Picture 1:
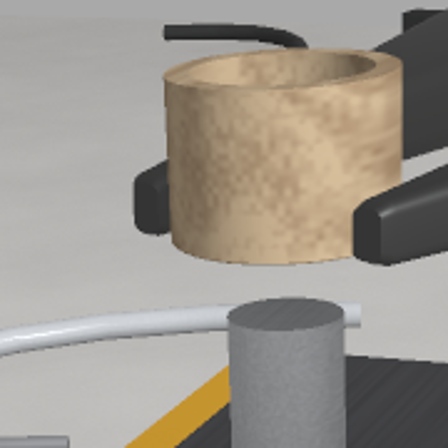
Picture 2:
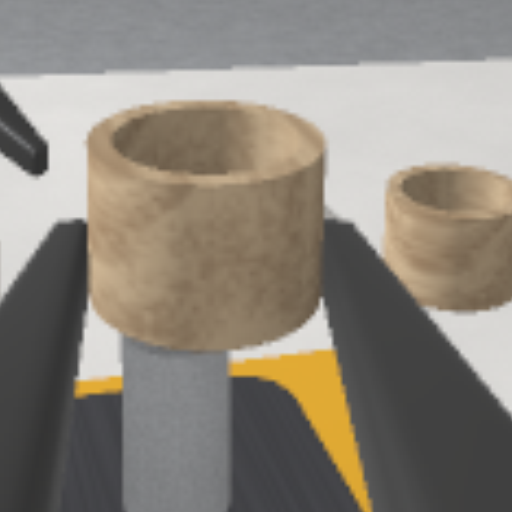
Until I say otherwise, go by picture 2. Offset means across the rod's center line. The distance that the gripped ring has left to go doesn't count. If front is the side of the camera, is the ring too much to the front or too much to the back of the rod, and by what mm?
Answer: Too much to the front, 6.1 mm.
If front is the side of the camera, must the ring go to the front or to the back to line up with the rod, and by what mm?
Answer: To the back, 6.1 mm.
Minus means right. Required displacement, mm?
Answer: 3.9 mm
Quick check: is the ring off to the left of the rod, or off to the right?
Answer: It's off to the right.
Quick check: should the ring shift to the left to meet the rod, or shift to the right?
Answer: It should shift to the left.
